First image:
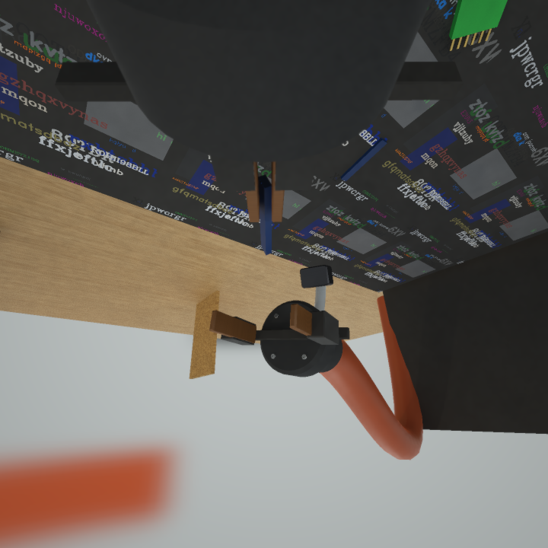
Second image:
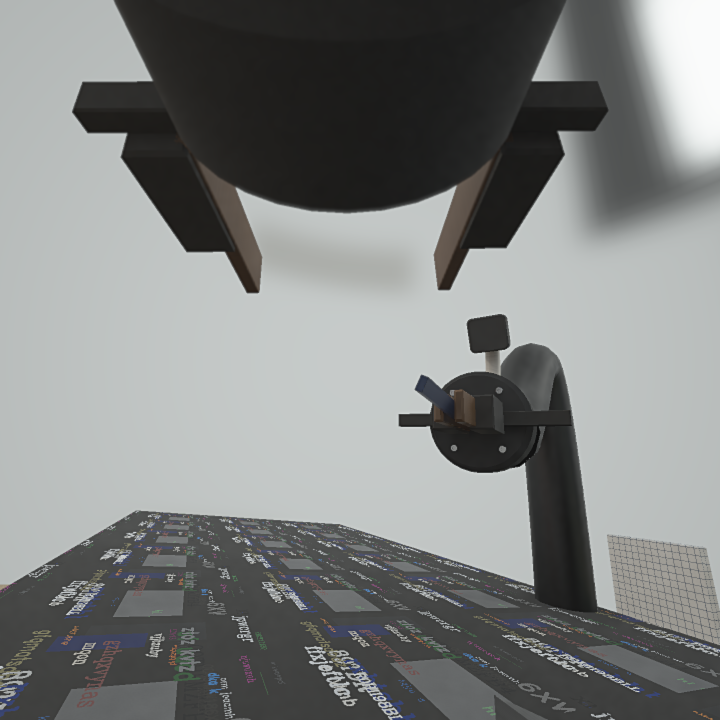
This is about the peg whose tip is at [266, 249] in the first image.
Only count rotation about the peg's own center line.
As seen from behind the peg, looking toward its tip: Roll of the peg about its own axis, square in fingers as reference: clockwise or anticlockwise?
Anticlockwise
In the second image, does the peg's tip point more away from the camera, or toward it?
Toward
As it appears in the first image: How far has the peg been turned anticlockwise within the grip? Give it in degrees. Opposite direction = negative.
+23
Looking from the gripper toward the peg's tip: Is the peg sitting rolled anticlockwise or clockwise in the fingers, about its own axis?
Anticlockwise
